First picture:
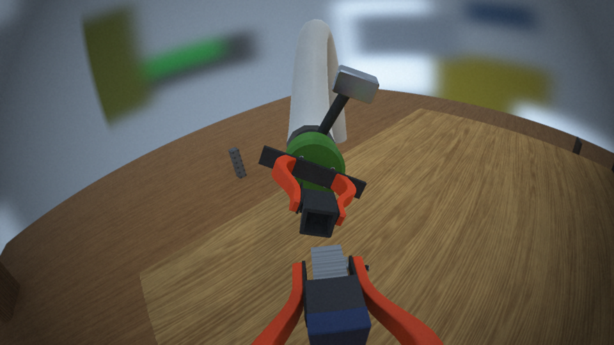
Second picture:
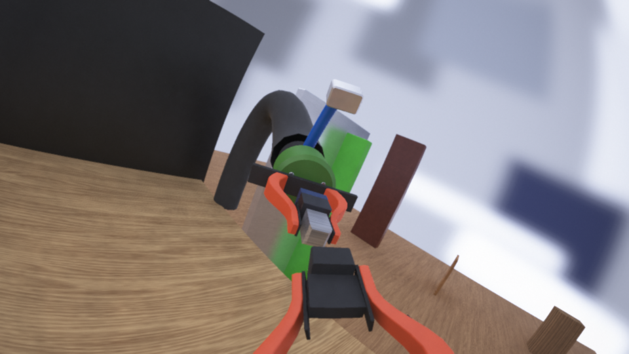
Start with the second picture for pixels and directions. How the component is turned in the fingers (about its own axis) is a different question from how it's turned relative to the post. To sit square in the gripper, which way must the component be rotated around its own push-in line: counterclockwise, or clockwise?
It must be rotated counterclockwise, by 12 degrees.

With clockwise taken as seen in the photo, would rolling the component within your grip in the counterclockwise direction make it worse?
No

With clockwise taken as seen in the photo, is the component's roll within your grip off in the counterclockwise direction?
No

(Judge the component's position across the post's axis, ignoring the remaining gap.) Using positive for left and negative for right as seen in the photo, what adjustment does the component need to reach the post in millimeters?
+2.5 mm

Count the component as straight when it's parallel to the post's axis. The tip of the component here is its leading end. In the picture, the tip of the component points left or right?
right

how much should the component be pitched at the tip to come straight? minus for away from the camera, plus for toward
+2°

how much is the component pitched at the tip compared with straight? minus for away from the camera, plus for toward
-2°

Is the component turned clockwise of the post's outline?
No.

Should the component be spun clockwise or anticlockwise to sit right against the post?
clockwise

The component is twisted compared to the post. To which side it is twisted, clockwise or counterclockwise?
Counterclockwise
